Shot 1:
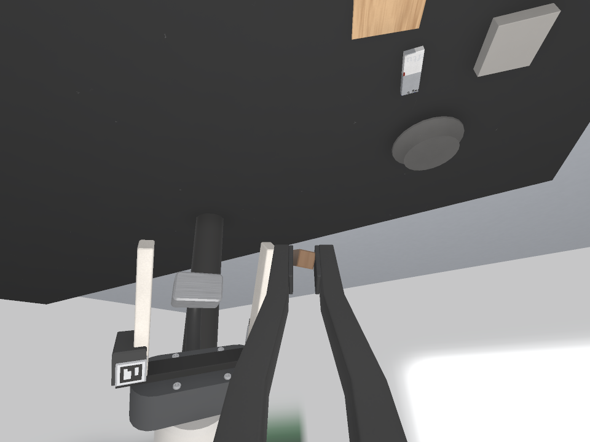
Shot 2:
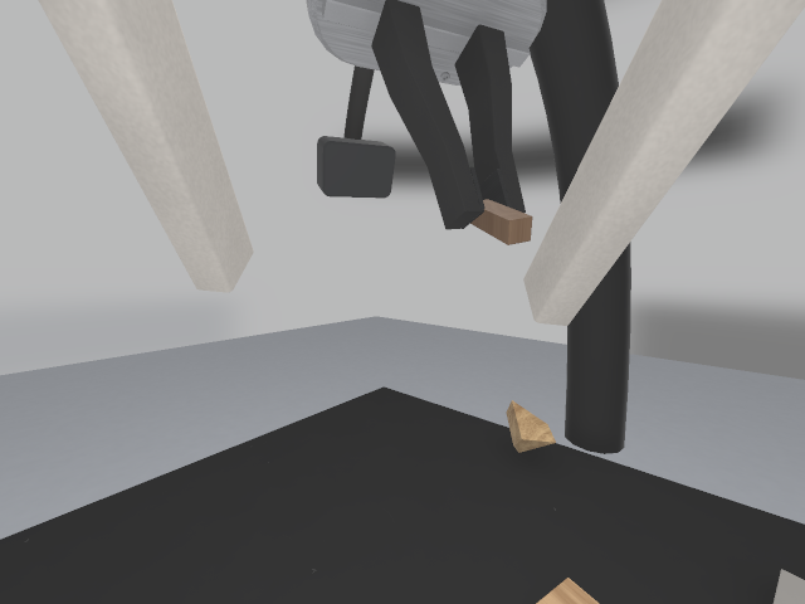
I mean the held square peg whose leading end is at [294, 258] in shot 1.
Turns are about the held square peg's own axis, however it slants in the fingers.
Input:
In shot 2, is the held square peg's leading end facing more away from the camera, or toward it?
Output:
toward
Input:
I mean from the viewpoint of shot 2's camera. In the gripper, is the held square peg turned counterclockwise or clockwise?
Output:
counterclockwise
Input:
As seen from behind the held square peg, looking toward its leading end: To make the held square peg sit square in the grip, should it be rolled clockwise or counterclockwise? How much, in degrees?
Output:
12 degrees counterclockwise
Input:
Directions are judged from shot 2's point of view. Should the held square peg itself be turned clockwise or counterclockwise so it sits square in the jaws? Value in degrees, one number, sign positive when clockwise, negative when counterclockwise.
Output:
12
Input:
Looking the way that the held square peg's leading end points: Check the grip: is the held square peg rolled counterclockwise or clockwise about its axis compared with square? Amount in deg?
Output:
12 degrees clockwise
